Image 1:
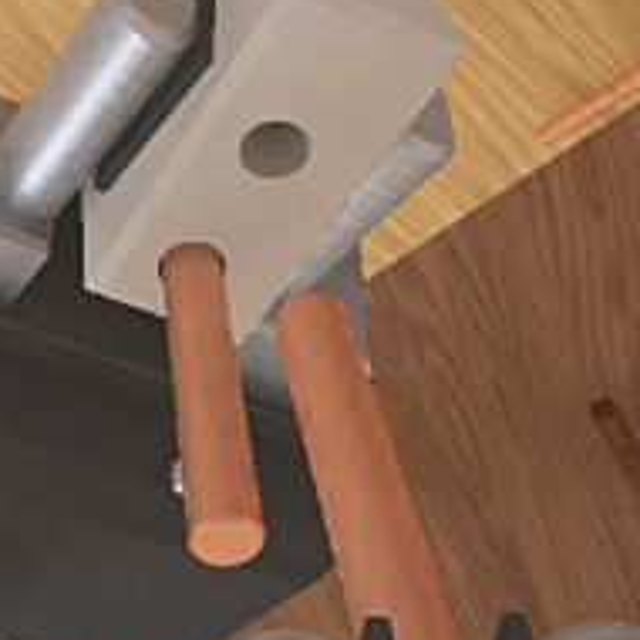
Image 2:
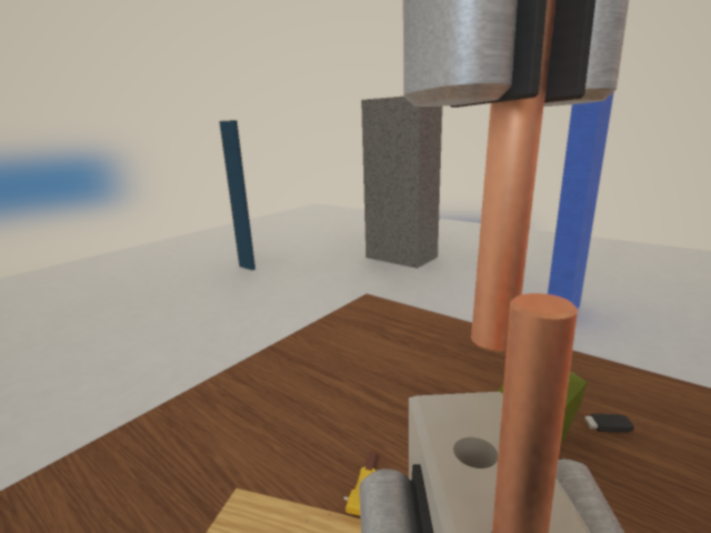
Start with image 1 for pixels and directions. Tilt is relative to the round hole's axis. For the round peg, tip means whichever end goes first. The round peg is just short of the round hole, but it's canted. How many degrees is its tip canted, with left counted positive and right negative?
+3°

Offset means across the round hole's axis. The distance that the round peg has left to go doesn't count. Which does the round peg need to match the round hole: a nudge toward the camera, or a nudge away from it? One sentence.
It needs a nudge toward the camera.

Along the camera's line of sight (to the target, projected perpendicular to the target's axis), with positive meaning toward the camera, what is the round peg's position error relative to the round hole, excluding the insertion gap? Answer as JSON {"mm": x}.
{"mm": -2}

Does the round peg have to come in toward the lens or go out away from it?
in
